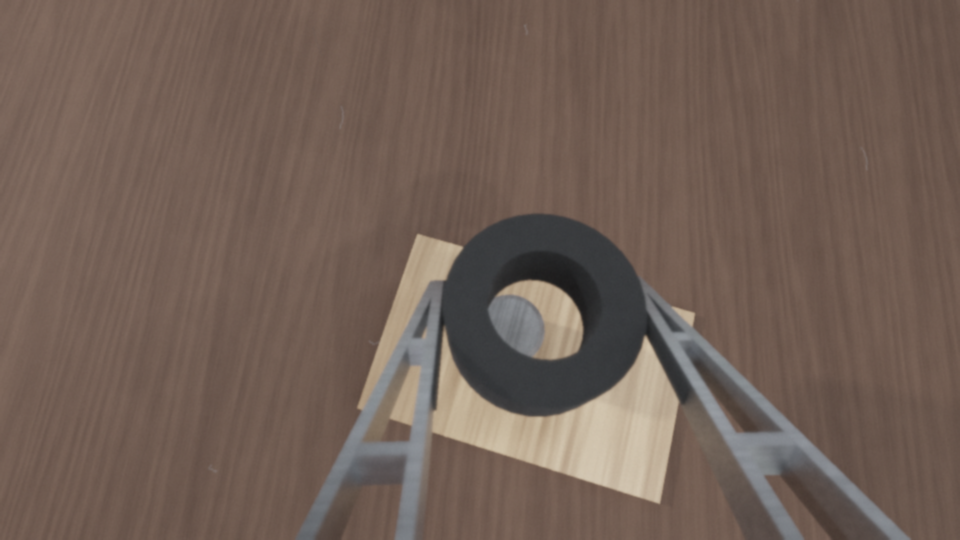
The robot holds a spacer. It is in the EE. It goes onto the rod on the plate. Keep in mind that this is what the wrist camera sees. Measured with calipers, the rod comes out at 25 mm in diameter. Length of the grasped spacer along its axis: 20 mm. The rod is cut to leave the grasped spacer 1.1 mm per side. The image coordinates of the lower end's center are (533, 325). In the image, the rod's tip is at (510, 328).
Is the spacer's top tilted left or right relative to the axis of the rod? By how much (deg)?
Right, 1°
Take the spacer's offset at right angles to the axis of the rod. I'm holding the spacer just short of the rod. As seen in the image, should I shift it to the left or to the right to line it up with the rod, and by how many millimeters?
To the left, 4.6 mm
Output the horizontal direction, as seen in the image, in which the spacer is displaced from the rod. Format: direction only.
right
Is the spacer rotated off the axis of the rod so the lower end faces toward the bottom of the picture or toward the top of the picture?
Down
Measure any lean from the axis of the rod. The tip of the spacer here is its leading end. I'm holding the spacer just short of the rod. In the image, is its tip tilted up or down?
Down
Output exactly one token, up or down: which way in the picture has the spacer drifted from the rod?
down
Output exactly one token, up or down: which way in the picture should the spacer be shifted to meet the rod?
up
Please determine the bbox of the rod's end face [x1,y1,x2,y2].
[480, 299, 539, 358]
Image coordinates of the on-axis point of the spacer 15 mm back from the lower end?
(541, 309)
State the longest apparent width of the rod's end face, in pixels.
60 px
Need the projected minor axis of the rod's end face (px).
59 px
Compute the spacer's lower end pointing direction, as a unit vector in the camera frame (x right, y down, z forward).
[-0.02, 0.39, 0.92]
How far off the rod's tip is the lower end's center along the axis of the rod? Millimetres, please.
Unclear when looking along the axis: about 20 to 37 mm. A side view would help.
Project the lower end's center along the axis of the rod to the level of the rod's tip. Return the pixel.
(523, 336)
